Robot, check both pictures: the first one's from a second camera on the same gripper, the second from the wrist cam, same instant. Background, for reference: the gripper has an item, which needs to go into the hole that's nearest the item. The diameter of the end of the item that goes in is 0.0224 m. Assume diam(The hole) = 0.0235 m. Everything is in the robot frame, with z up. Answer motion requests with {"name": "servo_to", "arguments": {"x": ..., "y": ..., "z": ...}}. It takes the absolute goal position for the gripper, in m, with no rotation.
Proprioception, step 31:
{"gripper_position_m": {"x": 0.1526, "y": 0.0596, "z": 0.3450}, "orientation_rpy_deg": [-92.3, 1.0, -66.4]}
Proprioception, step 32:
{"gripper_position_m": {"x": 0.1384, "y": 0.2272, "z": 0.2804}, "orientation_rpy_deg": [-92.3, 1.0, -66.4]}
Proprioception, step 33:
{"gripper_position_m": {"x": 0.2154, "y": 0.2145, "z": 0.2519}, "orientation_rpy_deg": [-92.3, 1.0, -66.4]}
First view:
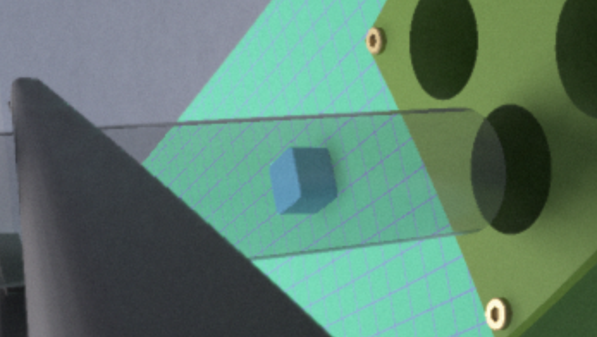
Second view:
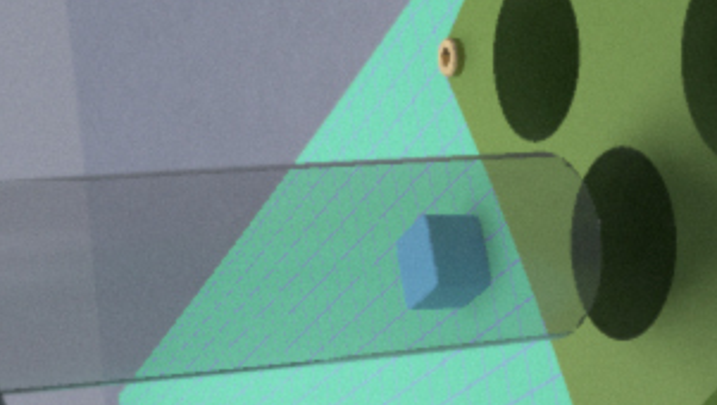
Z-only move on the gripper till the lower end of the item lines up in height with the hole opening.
{"name": "servo_to", "arguments": {"x": 0.2154, "y": 0.2145, "z": 0.2431}}
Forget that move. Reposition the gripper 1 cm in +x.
{"name": "servo_to", "arguments": {"x": 0.2254, "y": 0.2145, "z": 0.2519}}
